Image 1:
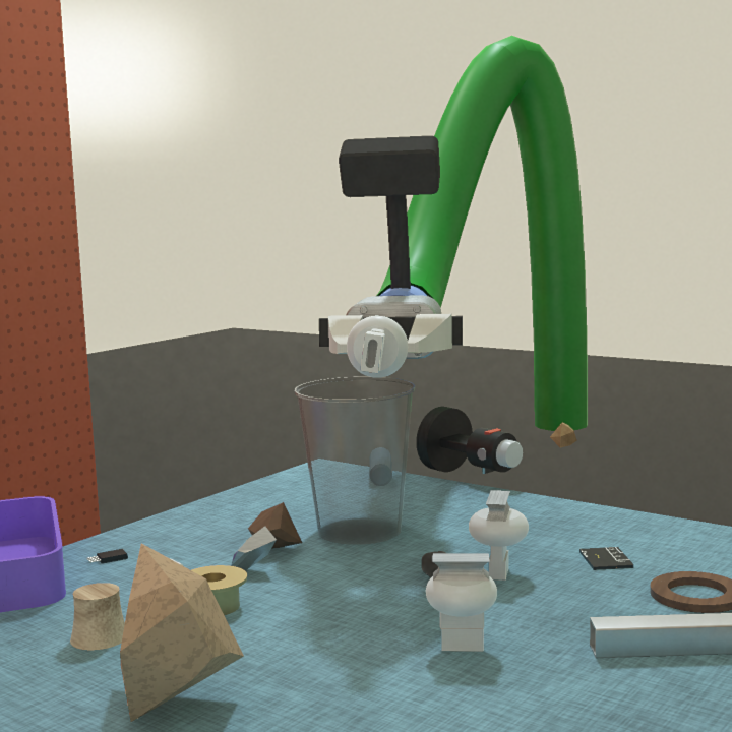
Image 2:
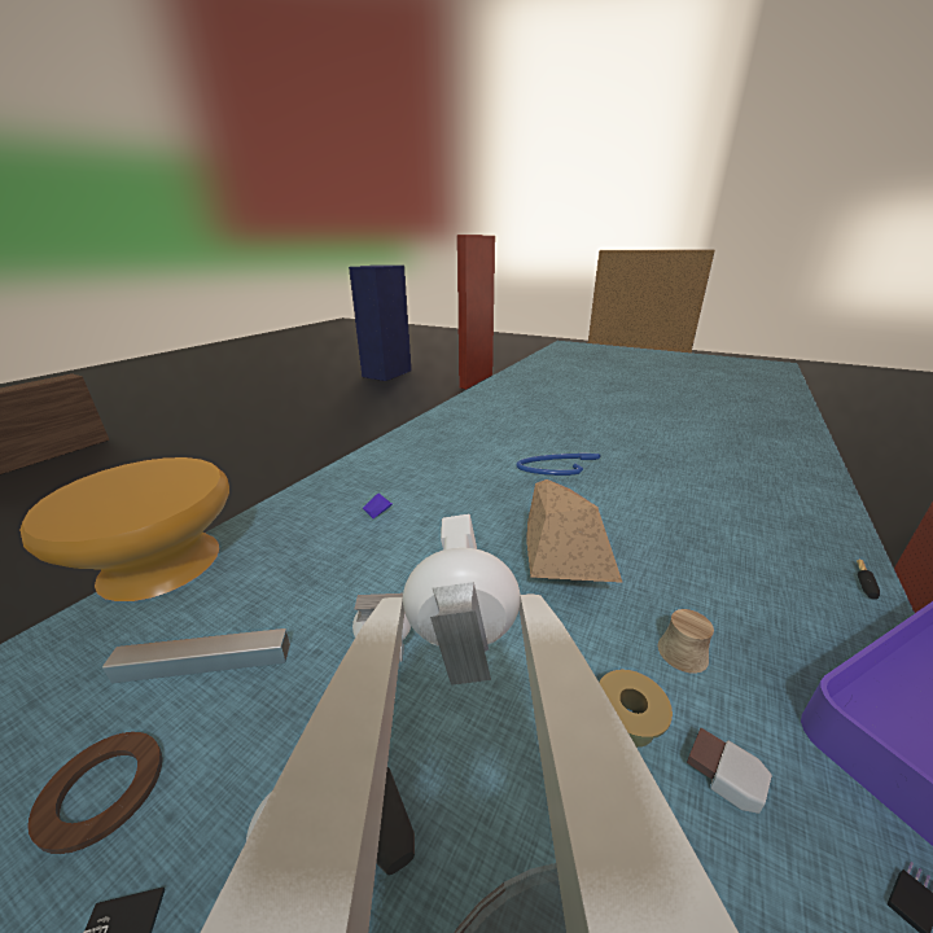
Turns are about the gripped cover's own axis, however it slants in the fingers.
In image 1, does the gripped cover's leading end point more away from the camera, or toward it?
toward

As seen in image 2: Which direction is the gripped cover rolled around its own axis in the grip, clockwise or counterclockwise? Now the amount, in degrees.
counterclockwise, 9°

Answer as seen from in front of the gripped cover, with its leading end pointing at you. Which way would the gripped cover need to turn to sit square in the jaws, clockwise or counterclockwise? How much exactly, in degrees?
counterclockwise, 9°

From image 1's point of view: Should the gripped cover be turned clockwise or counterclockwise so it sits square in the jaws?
counterclockwise

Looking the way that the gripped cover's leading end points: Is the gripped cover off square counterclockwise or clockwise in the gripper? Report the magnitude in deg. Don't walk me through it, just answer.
counterclockwise, 9°
